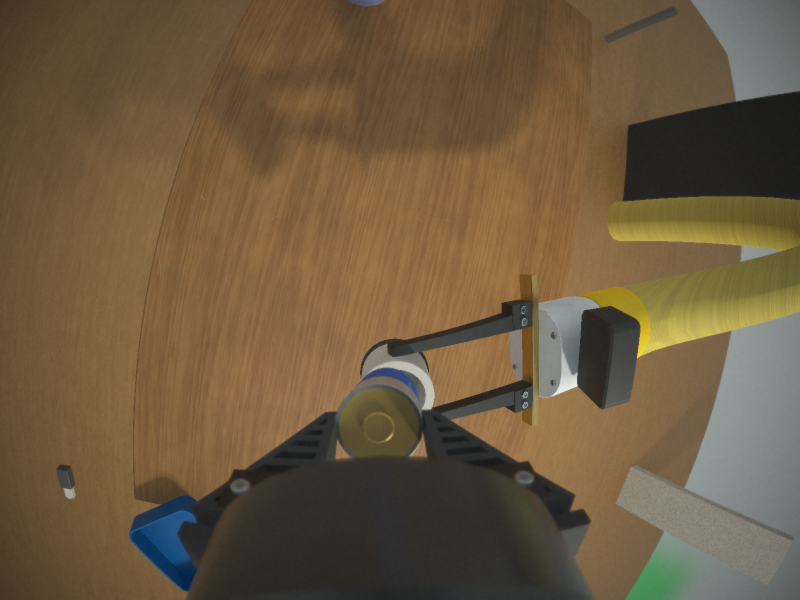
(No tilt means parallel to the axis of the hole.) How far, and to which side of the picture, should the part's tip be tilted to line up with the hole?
3° to the left
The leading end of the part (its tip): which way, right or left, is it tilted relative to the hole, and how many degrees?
Right, 3°
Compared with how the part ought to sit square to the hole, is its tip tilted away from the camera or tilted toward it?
Away from the camera
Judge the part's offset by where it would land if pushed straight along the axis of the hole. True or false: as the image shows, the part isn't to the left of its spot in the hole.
False
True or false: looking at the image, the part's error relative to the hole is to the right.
False
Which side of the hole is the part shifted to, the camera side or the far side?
The camera side, 5.8 mm.
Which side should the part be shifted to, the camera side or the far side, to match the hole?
The far side, 5.8 mm.
